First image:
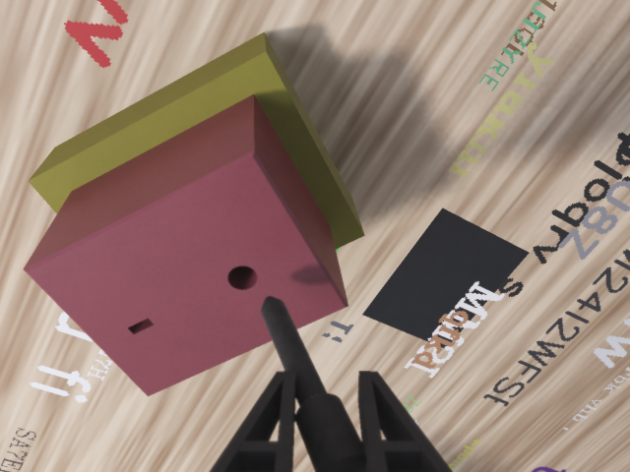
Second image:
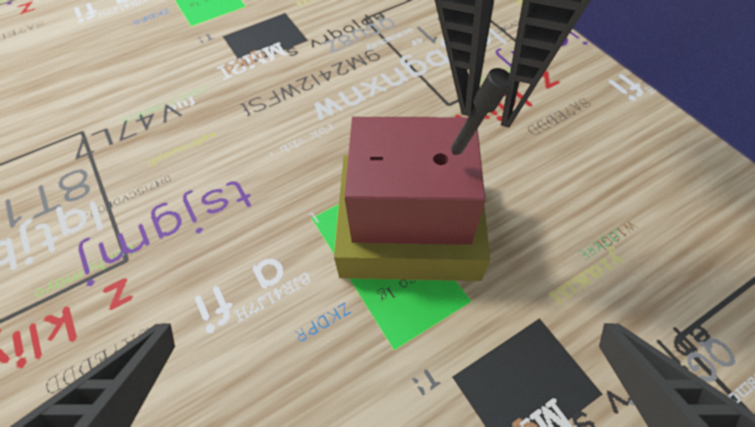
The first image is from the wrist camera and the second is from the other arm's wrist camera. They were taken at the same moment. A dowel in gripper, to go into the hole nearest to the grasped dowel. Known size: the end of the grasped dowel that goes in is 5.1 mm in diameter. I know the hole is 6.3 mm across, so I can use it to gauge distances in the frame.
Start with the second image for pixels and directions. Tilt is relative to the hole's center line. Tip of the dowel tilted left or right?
Left
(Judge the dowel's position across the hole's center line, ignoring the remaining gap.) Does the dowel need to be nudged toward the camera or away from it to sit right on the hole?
Away from it
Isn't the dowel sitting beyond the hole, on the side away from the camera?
No
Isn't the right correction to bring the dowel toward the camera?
No
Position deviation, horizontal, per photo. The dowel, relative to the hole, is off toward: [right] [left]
Right
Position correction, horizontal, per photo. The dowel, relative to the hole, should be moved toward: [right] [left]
Left
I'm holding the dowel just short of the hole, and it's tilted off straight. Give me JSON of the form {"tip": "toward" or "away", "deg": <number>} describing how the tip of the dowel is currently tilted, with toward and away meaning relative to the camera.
{"tip": "away", "deg": 5}
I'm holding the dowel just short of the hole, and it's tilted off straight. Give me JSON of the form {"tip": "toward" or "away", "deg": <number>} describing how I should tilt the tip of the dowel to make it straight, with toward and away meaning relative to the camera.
{"tip": "toward", "deg": 5}
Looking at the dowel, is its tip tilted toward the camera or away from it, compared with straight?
away
